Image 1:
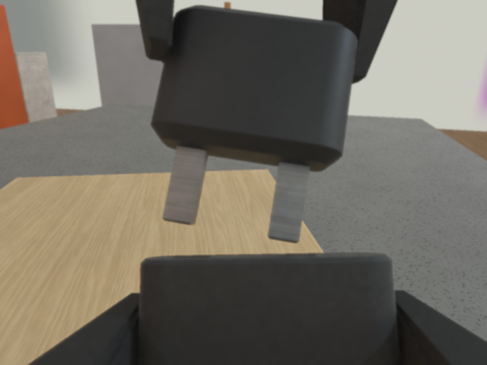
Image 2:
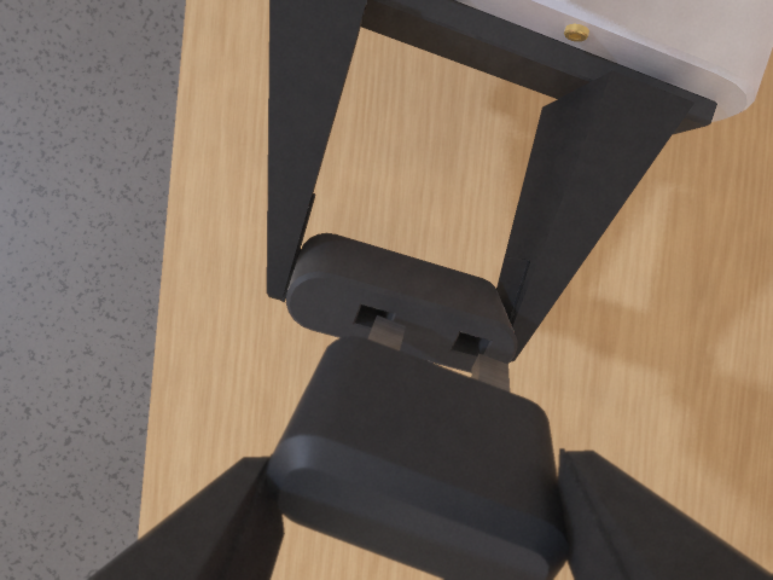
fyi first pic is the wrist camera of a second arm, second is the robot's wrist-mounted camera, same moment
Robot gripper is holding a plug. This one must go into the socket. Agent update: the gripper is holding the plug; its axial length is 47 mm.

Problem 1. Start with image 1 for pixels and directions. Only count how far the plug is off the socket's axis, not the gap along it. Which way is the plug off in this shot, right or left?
It's off to the left.
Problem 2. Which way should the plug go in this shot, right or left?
It should go right.
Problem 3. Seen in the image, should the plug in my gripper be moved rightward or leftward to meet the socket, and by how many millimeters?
Rightward, 2.8 mm
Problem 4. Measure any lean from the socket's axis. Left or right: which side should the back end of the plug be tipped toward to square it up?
Left
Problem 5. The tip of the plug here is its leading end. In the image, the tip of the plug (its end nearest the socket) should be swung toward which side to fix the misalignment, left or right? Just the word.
right
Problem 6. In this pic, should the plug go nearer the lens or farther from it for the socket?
Farther
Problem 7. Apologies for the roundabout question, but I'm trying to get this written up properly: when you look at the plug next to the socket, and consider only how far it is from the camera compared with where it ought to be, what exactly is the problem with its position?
It's too close to the camera
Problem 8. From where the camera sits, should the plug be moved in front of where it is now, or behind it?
behind
